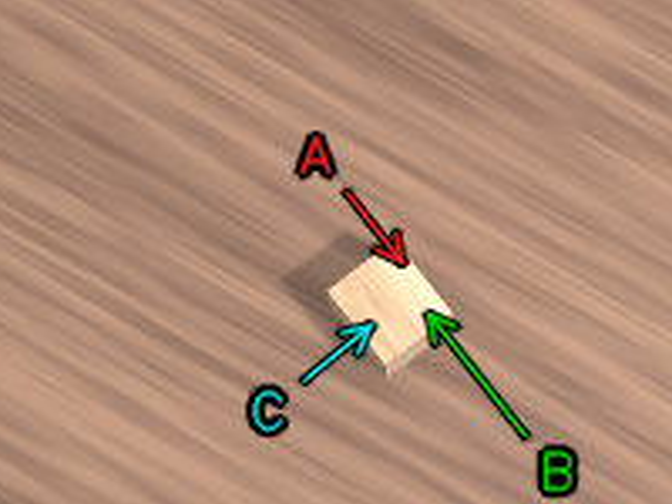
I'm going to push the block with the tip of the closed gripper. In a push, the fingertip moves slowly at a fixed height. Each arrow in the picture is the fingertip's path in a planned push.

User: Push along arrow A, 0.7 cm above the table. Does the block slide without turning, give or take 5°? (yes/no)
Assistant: no
